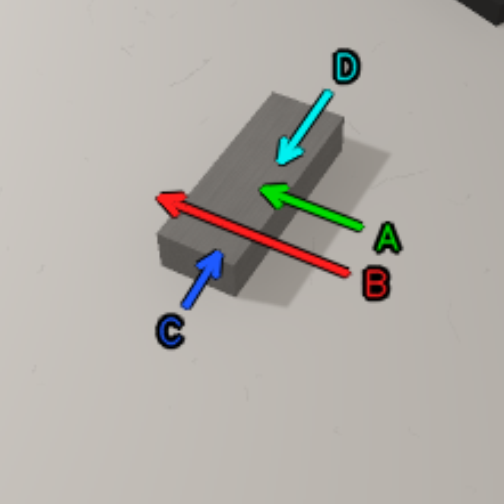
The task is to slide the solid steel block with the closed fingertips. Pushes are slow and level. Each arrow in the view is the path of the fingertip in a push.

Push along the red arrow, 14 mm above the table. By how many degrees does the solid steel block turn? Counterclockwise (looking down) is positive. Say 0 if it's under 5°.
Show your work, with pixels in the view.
The push goes from (346, 273) to (161, 198).
In the view, it goes mostly left.
The center of mass is at (255, 189). Projected to the push's height, it's at (255, 181).
The push's line passes below the center of mass.
Pushing left, below the center of mass, turns it clockwise.
Answer: -52
